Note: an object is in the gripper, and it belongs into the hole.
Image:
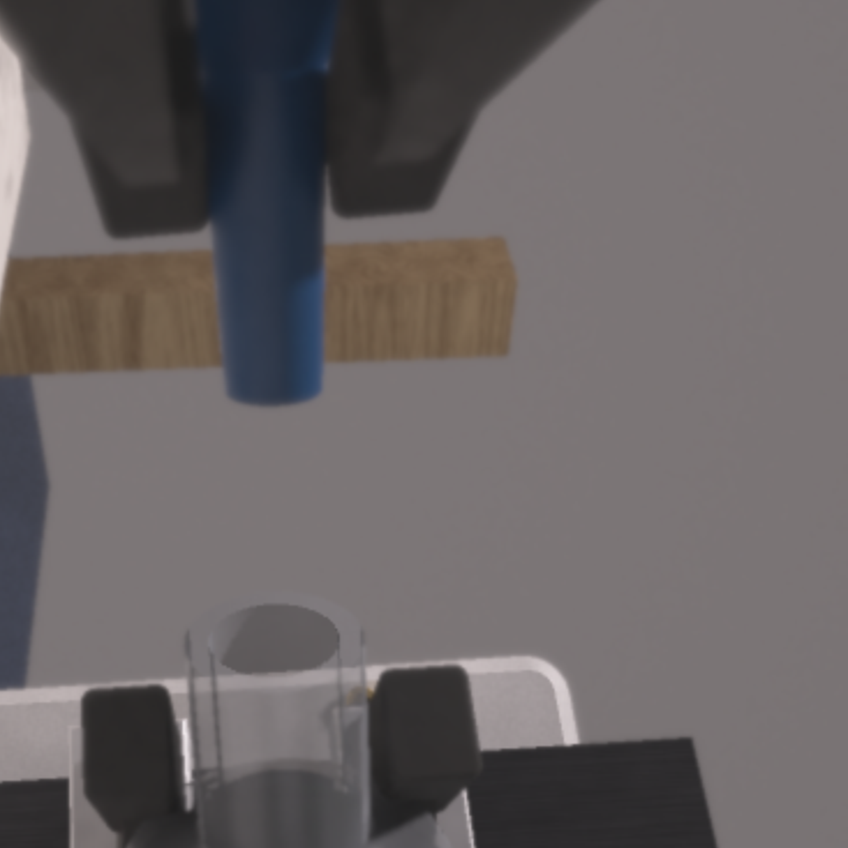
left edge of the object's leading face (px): [224, 391]
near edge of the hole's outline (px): [275, 677]
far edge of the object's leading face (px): [272, 373]
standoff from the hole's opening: 24.2 mm
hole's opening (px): [273, 639]
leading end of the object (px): [273, 389]
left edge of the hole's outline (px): [209, 641]
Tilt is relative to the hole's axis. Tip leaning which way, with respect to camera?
Toward the camera.
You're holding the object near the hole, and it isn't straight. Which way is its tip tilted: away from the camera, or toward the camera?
toward
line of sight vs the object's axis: 70°
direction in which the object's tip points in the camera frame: [0.06, 0.96, 0.29]
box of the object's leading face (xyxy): [225, 373, 322, 406]
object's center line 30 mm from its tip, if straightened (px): [255, 37]
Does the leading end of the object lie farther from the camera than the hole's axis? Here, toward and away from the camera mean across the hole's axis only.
yes
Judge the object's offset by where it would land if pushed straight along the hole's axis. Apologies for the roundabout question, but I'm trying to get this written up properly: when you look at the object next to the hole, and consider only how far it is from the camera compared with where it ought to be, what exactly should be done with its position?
Move it closer to the camera
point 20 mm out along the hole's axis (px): [262, 440]
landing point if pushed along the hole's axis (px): [286, 631]
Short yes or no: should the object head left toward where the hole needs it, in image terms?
Yes
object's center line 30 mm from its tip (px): [260, 35]
